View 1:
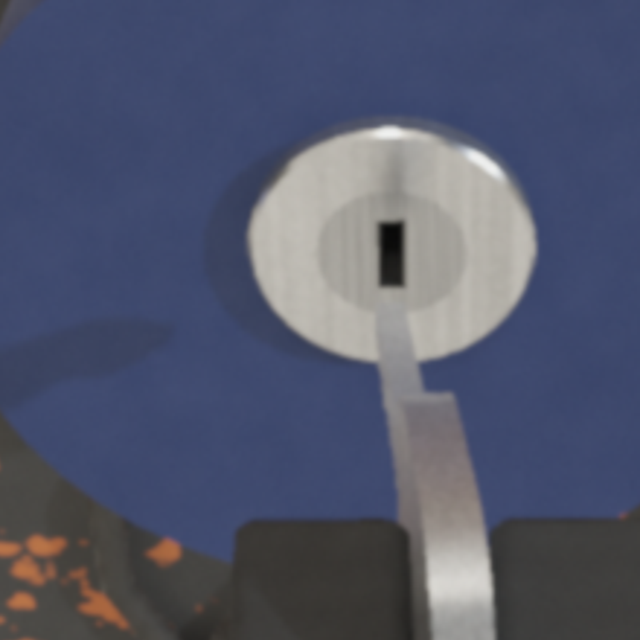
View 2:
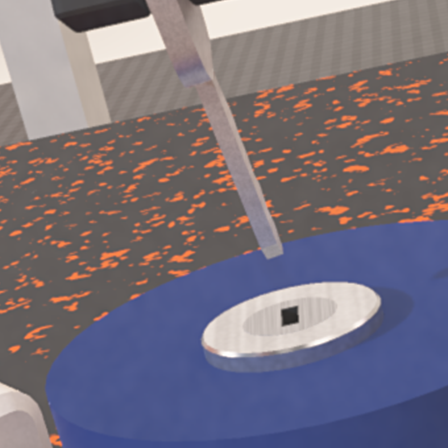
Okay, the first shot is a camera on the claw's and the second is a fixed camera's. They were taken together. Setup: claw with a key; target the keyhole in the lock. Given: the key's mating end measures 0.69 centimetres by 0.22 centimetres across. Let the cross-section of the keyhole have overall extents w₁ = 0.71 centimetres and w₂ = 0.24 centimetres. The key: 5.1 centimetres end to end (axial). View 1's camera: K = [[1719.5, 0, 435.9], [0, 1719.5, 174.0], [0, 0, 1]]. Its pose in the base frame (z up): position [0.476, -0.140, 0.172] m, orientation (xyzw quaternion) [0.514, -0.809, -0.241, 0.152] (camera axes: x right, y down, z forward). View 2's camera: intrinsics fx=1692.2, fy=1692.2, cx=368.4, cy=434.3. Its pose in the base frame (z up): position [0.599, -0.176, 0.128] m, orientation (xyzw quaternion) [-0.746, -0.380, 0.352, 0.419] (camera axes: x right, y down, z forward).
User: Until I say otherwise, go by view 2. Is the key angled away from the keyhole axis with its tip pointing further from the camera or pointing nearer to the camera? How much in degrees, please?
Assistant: 11.2° further
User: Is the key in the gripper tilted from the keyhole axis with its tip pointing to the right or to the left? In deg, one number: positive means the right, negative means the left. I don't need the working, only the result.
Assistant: 7.0
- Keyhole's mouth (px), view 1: (391, 254)
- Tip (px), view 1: (389, 324)
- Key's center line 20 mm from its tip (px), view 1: (412, 451)
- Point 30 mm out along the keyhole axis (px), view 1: (381, 504)
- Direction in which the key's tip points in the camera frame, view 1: [-0.11, -0.36, 0.93]
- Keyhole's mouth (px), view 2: (289, 316)
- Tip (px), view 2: (274, 252)
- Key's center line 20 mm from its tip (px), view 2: (221, 119)
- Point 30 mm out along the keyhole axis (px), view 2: (235, 95)
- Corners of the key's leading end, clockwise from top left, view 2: (266, 251), (282, 246), (283, 253), (267, 259)
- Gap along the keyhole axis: 8.8 mm
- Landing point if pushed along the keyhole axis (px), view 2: (290, 314)
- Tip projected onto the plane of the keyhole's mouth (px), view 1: (391, 260)
